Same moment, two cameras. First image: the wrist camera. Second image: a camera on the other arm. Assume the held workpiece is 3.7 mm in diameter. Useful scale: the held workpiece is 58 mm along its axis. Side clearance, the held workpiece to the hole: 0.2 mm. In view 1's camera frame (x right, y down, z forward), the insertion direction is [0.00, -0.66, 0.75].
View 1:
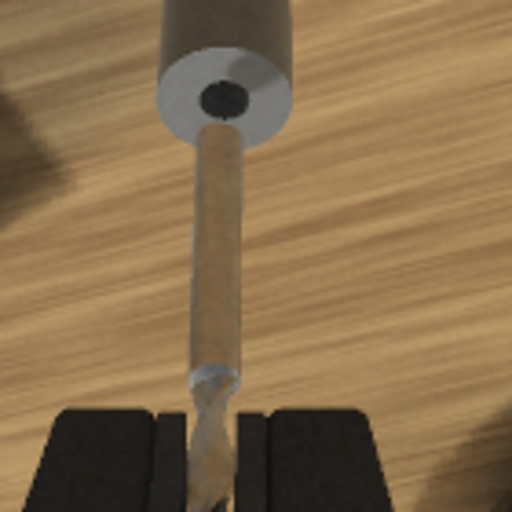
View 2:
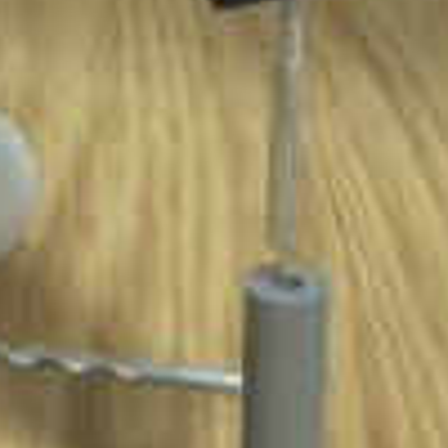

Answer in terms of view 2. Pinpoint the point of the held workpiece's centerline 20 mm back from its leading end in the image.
(286, 100)
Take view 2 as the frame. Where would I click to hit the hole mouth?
(287, 282)
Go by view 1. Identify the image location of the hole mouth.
(224, 100)
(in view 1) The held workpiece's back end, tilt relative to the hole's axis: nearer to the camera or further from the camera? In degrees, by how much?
0°
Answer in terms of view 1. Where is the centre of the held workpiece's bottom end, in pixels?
(219, 136)
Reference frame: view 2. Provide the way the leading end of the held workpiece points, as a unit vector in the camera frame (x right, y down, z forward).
[-0.02, 0.91, 0.40]
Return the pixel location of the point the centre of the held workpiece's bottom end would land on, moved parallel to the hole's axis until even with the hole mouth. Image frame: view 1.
(220, 91)
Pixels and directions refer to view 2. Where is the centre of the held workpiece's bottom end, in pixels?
(280, 244)
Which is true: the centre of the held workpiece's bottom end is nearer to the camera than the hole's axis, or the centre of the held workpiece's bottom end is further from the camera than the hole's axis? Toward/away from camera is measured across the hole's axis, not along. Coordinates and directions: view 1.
Nearer
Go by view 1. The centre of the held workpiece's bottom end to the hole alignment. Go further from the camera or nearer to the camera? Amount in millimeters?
Further, 0.9 mm
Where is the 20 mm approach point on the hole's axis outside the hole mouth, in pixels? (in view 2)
(292, 141)
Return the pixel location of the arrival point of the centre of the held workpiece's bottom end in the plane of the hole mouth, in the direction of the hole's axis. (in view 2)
(279, 282)
